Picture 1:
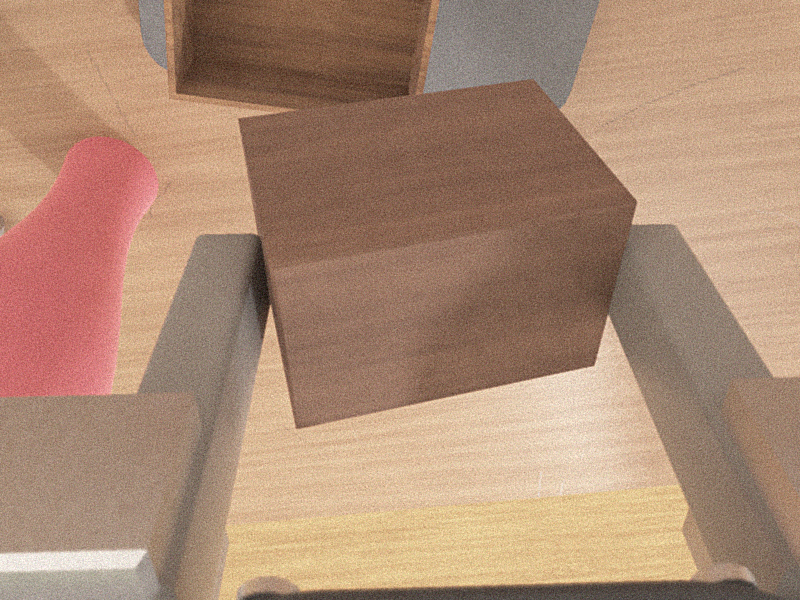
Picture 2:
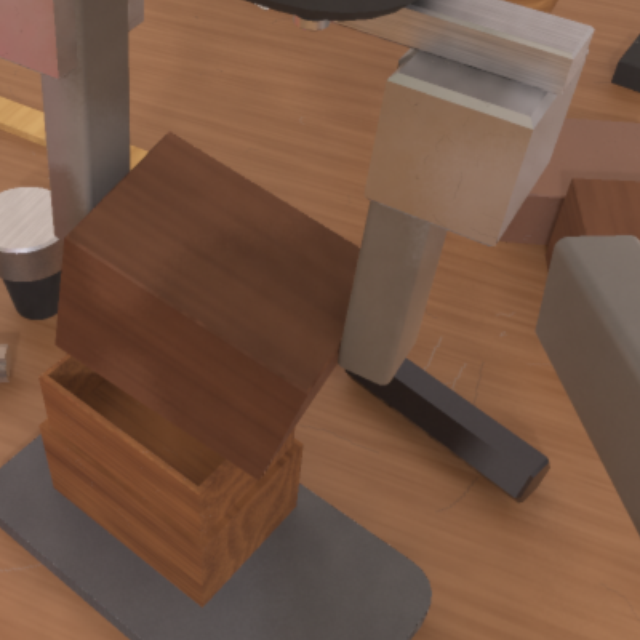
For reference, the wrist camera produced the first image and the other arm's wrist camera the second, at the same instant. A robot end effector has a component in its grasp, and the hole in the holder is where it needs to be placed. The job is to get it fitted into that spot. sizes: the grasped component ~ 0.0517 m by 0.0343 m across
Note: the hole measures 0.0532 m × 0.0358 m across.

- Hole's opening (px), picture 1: (299, 31)
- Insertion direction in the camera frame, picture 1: [-0.01, -0.65, 0.76]
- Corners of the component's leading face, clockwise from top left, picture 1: (240, 119), (529, 80), (511, 230), (266, 272)
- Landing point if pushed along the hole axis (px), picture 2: (200, 455)
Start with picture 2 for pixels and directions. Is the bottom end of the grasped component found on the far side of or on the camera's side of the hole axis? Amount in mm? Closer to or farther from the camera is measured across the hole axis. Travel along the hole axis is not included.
Camera's side, 22.3 mm
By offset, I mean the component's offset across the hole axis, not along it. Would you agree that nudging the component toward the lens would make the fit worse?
Yes
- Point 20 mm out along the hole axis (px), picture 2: (163, 335)
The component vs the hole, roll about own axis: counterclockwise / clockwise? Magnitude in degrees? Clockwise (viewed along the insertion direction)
Counterclockwise, 9 degrees
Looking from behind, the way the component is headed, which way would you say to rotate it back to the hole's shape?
Clockwise.
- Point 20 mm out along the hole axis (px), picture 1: (290, 70)
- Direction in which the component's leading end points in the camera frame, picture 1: [-0.26, -0.66, 0.71]
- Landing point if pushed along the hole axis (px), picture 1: (391, 92)
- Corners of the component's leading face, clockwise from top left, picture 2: (146, 248), (332, 367), (257, 478), (58, 345)
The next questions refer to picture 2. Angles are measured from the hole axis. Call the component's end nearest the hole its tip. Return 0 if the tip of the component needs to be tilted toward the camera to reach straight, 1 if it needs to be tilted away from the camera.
0
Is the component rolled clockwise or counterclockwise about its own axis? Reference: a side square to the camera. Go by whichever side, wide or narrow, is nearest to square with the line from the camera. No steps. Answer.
Clockwise
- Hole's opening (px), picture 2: (166, 386)
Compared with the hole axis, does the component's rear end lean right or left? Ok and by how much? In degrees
Right, 10 degrees
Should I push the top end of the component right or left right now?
Left
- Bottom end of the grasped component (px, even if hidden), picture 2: (198, 356)
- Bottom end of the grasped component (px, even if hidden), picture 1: (391, 181)
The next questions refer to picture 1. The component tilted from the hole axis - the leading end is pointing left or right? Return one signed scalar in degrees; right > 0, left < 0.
-15
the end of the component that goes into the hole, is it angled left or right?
left
